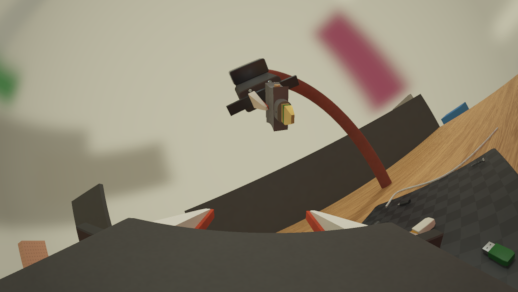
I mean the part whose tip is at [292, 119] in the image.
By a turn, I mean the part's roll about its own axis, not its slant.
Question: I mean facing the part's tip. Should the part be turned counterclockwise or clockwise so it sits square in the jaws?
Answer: counterclockwise

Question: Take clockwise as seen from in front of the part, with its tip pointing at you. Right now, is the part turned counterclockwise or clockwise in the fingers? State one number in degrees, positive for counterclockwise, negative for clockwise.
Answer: -20

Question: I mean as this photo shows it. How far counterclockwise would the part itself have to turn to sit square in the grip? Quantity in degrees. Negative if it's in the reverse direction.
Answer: 20
